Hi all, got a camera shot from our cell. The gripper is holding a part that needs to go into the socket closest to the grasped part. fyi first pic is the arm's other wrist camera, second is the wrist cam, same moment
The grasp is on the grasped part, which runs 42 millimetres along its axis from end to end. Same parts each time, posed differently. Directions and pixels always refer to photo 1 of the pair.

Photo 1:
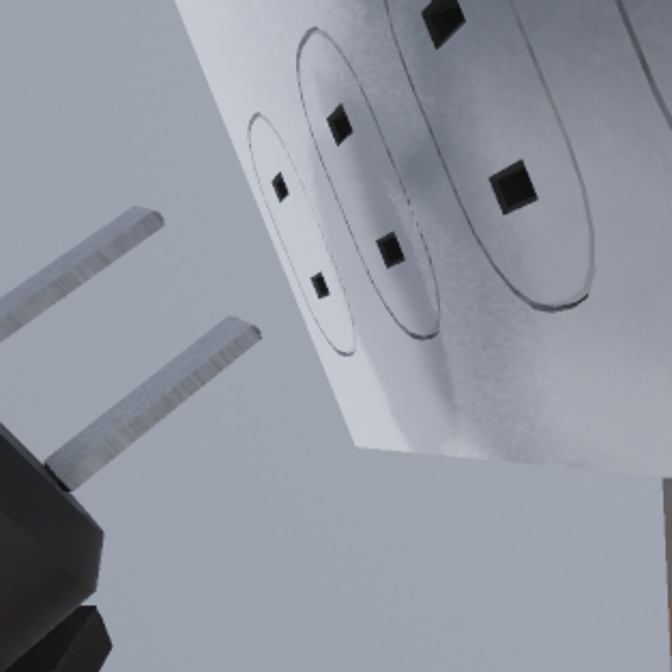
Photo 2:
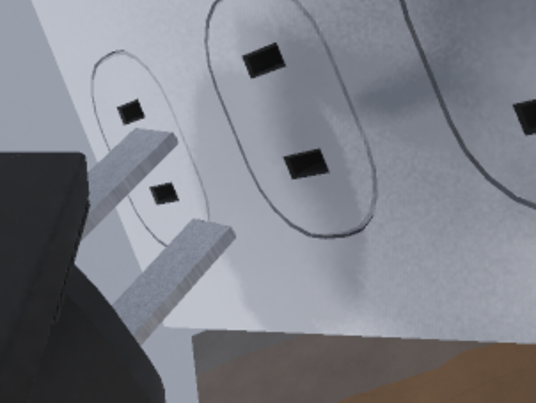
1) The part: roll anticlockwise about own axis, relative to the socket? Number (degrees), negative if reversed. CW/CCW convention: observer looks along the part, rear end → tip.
-16
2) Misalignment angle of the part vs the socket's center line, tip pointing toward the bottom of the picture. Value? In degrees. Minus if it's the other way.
-19
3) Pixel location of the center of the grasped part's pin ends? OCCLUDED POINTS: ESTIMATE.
(201, 269)
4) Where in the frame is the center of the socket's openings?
(364, 187)
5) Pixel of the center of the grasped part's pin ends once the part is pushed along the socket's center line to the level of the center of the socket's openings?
(376, 205)

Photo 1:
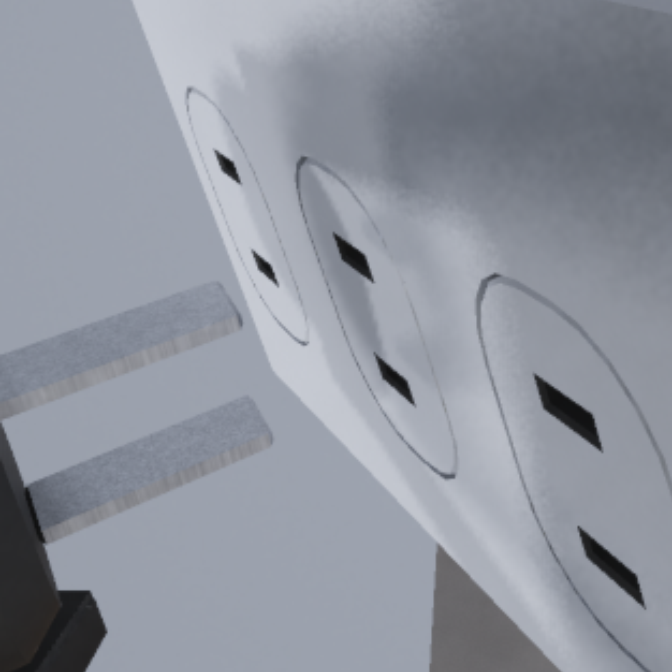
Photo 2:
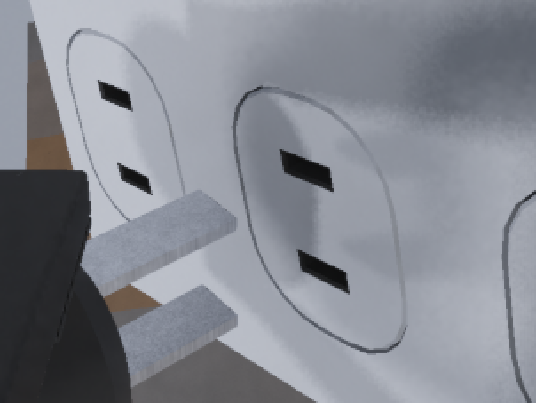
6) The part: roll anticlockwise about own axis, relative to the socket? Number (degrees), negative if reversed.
-11
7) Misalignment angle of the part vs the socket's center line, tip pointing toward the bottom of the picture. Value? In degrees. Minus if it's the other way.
4
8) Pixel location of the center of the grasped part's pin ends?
(248, 362)
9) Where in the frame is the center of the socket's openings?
(374, 319)
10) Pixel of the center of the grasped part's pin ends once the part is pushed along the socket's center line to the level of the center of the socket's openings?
(358, 310)

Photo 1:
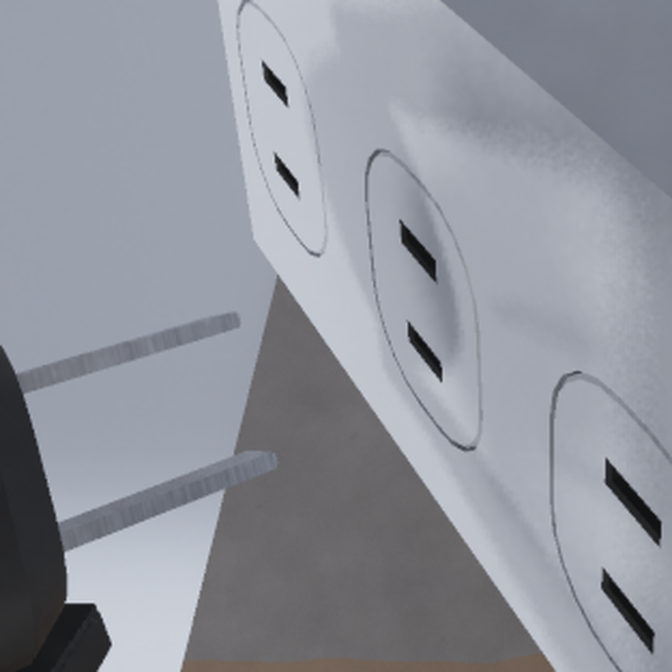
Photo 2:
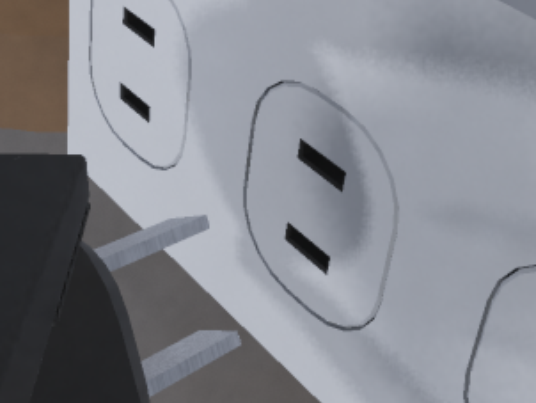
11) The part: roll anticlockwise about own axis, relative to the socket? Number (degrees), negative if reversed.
37
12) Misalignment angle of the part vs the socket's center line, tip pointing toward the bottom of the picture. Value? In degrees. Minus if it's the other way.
2
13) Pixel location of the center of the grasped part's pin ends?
(247, 389)
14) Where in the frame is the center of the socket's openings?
(421, 302)
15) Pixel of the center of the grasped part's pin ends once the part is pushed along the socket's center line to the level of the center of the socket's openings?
(427, 319)

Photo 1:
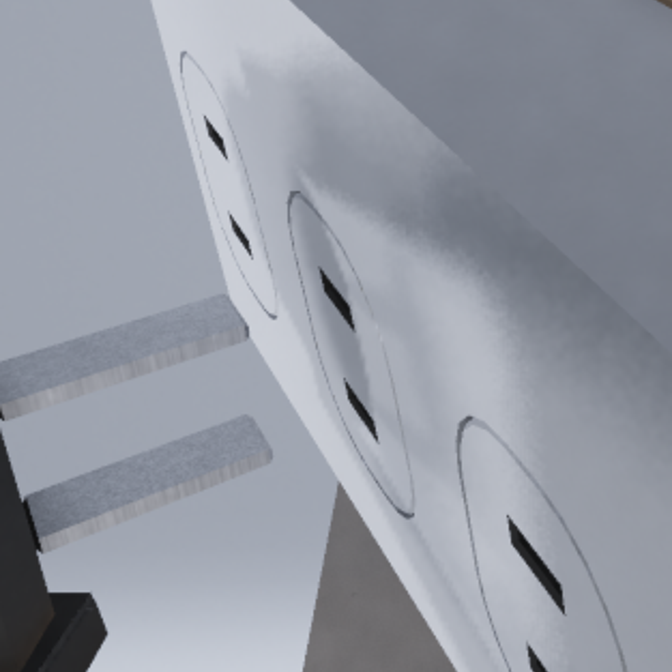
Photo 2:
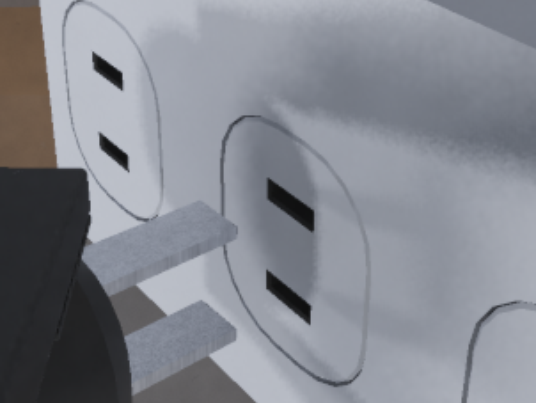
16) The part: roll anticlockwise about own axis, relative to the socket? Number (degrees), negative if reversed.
3
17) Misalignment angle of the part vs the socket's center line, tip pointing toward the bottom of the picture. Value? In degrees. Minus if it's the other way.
3
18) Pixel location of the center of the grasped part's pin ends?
(251, 377)
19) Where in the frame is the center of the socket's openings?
(349, 356)
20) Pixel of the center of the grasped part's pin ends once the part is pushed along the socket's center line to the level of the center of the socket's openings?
(340, 341)

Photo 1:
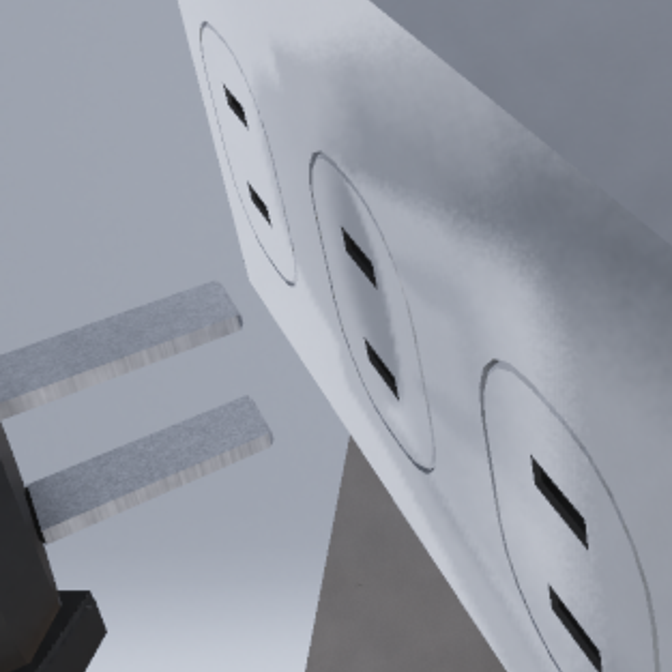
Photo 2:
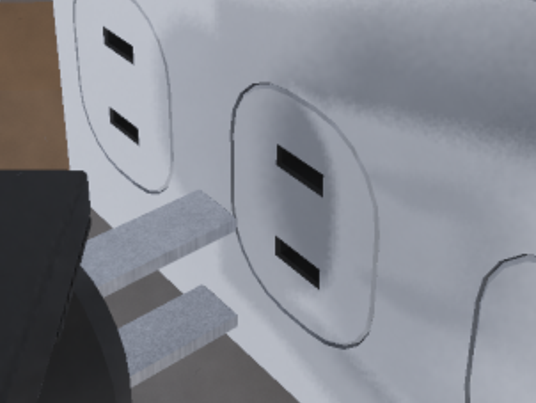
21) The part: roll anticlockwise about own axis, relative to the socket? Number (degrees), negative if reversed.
0
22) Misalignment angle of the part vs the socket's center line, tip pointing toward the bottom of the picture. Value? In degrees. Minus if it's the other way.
0
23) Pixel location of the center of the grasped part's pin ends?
(248, 362)
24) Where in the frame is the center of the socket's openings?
(370, 314)
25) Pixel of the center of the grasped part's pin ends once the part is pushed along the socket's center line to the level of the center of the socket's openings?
(370, 314)

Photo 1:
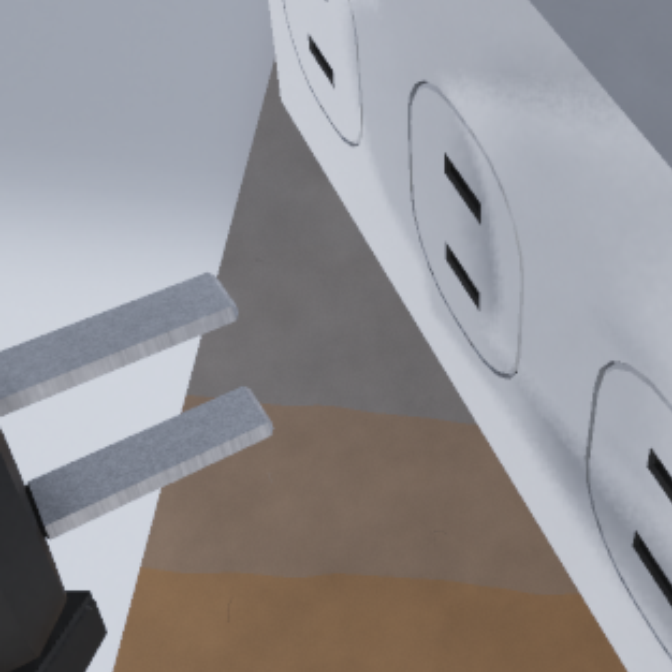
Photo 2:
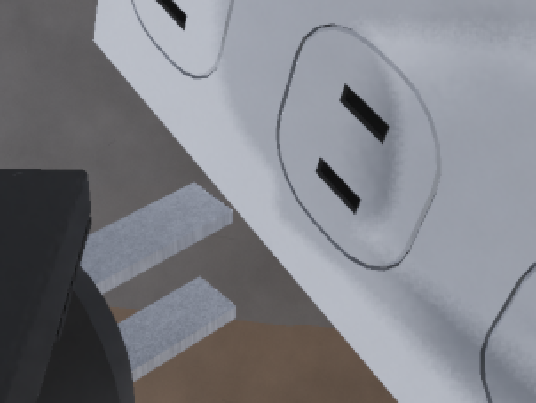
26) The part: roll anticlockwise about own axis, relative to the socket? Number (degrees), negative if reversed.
17
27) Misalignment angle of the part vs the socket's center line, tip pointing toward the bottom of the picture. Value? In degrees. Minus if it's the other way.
-2
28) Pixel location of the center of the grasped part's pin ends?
(244, 352)
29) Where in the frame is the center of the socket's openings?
(462, 233)
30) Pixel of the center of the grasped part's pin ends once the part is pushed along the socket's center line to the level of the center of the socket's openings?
(475, 263)
